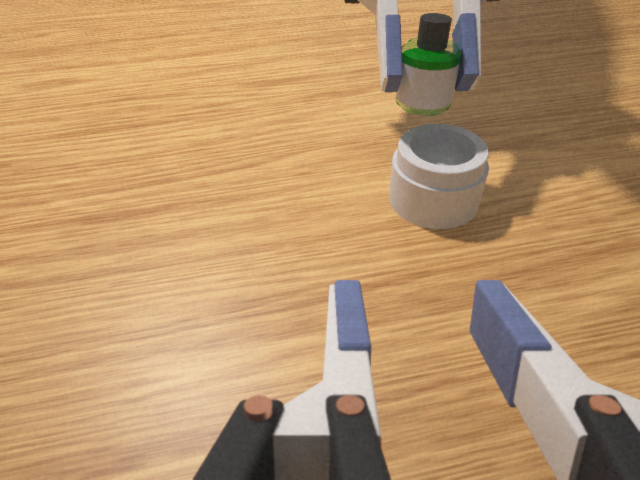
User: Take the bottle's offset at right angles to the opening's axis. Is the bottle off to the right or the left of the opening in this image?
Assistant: The left
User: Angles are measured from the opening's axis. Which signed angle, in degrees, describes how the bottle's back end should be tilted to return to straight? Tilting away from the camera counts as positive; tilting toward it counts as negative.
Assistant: -2.2°
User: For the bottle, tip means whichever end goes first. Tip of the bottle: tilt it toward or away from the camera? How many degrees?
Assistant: Away, 2.2°
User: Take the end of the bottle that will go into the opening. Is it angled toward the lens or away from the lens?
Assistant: Toward the lens
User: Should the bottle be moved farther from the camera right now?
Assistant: No
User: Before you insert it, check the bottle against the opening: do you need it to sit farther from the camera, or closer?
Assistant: Closer
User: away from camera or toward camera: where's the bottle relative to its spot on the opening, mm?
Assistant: away from camera, 16.6 mm
